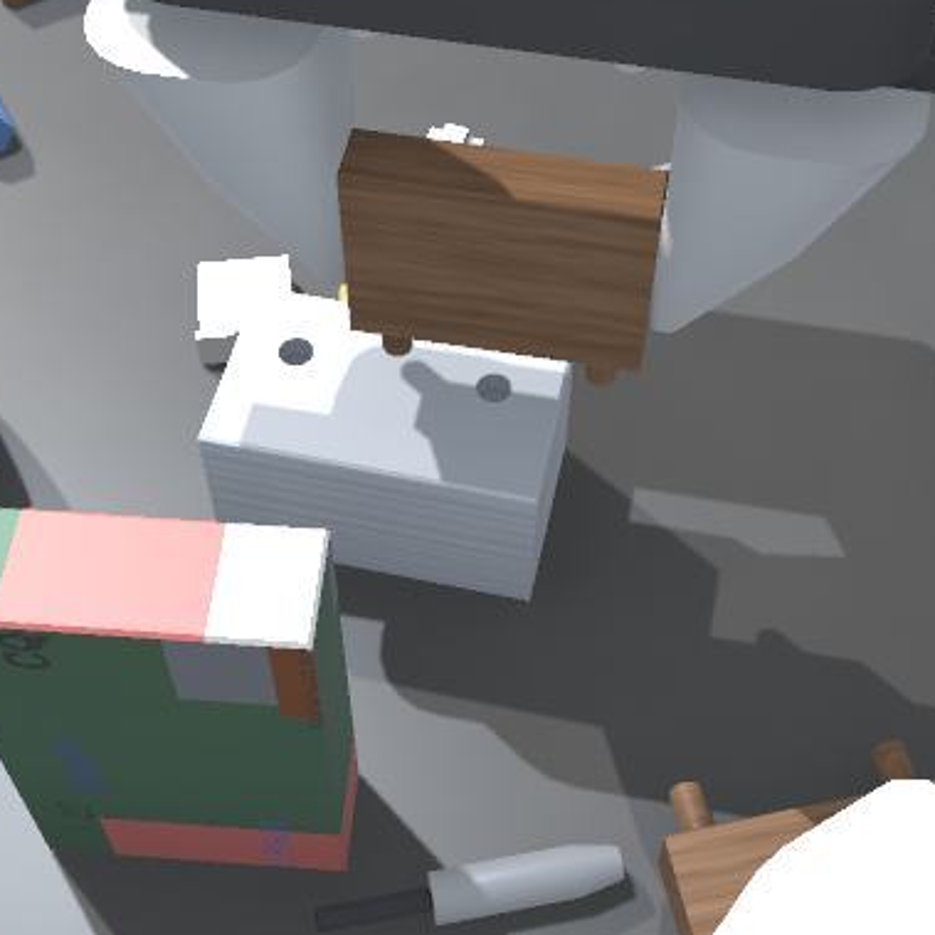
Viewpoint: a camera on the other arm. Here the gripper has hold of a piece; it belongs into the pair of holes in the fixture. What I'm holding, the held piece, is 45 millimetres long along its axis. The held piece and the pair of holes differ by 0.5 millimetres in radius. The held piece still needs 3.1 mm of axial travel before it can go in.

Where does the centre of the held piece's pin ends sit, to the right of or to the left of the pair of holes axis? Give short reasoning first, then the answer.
Leading end at (498, 361), pair of holes at (394, 369)
Gap along the axis ≈ 3.1 mm
Pushed straight in, it lands at (498, 373)
Its miss has a component of 103.6 px right
Scale that way ≈ 5.9 px/mm
Offset = 103.6 / 5.9 = 17.6 mm
=> right

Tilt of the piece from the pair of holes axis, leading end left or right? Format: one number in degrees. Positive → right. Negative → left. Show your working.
Leading end at (498, 361)
30 mm back along its center line: (501, 241)
If it were straight, that would be at (502, 241)
The difference has a component of 1.0 px left
At about 6.54 px/mm, that's 1.0 / 6.54 = 0.2 mm
Its upper end leans asin(0.2 / 30) = 0° that way
=> 0

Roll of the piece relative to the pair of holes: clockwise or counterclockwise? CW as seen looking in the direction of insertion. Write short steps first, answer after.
Across its leading end, its midline runs from (383, 344) to (615, 378)
Matched to the pair of holes, that would run from (384, 341) to (614, 382)
So it's rolled about 2° counterclockwise
=> counterclockwise

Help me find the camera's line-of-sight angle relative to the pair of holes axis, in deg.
38

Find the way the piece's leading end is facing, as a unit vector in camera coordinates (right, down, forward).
[-0.02, 0.58, 0.81]

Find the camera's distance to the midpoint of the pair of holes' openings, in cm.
27.3 cm
